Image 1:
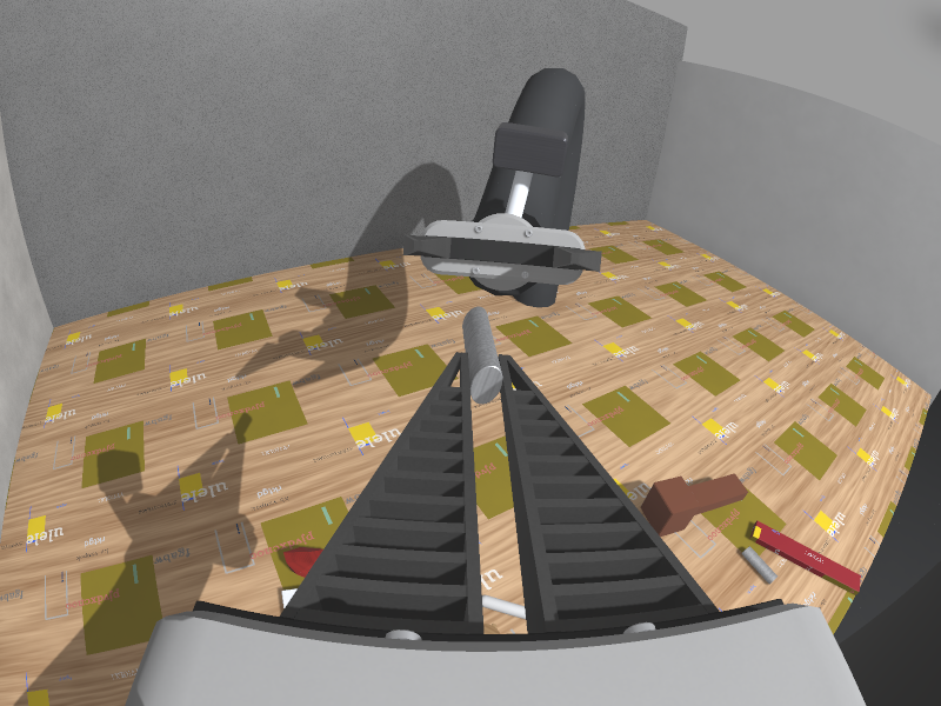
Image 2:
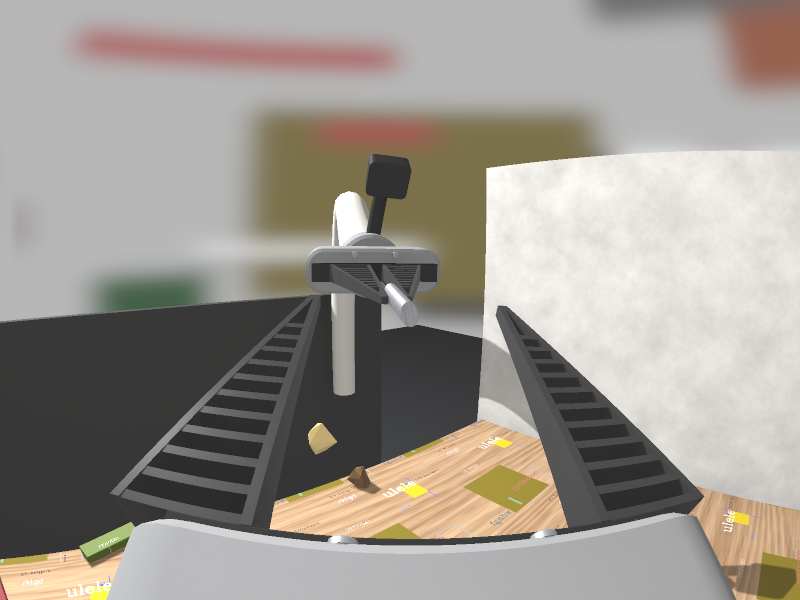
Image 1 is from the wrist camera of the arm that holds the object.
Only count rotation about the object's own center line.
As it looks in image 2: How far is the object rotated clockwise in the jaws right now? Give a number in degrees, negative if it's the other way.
-14

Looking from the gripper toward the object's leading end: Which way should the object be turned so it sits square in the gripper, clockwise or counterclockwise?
Counterclockwise

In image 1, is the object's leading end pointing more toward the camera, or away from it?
Away
